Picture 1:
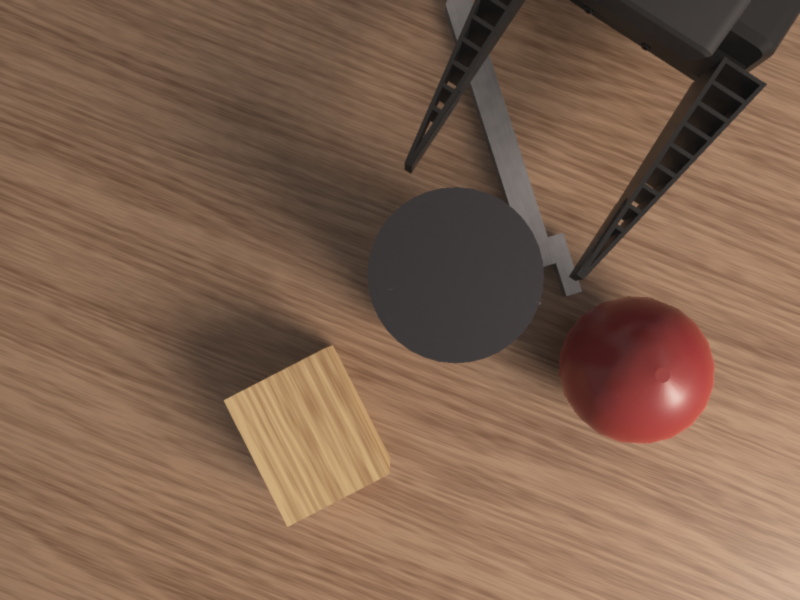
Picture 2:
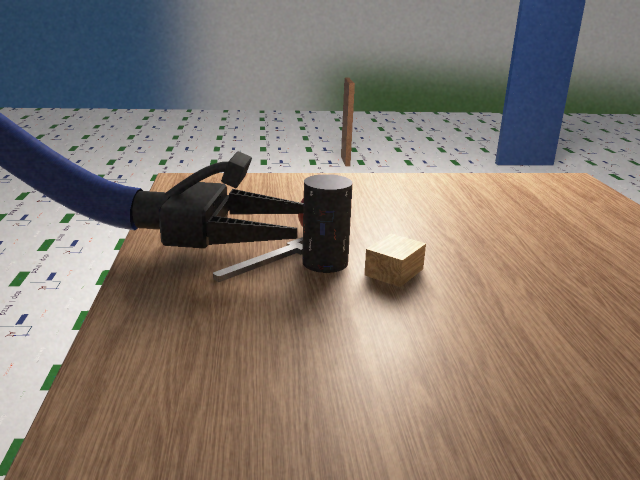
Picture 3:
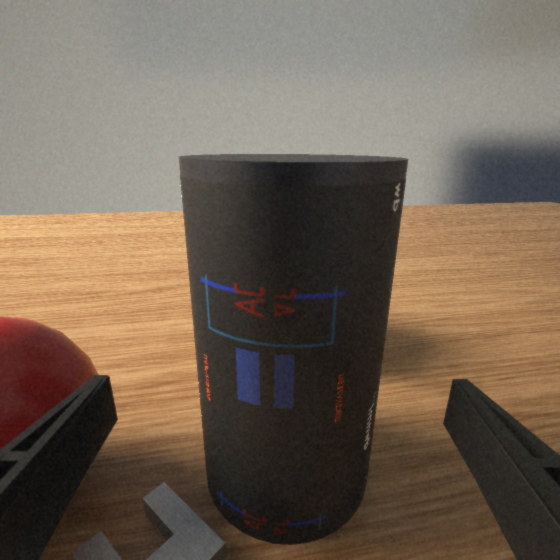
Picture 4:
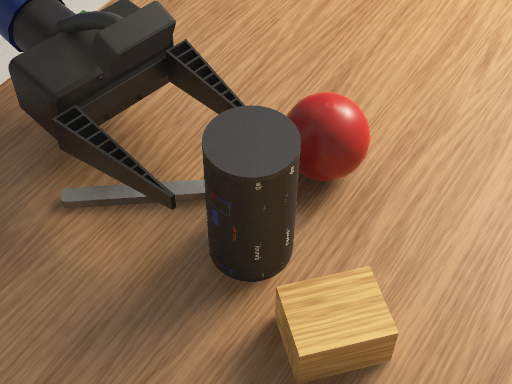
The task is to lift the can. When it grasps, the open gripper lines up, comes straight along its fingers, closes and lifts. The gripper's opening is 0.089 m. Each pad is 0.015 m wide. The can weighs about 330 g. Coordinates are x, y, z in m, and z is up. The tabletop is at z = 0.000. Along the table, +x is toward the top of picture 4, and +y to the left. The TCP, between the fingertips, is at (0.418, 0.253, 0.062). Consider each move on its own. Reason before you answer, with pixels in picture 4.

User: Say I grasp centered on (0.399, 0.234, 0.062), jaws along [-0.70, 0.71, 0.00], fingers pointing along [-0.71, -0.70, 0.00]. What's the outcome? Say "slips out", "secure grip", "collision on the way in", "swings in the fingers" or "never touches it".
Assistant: Open fingertips: (199, 221) and (287, 156)
Their height above the table: 0.062 m
Way in: clear.
The fingers overlap it by 0.024 m from their tips.
Width at the pads: 0.062 m
Once gripped, the pads press on it about 15° from head-on.
Weight: about 330 g
Center of mass: (251, 197)
The pads can hold that.
Answer: secure grip

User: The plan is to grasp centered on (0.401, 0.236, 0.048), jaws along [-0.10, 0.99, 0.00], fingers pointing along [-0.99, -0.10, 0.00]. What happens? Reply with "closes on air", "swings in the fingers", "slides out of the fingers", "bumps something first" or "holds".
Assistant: Open fingertips: (183, 203) and (302, 194)
Their height above the table: 0.048 m
Way in: a finger hits the ball at (290, 114).
Answer: bumps something first
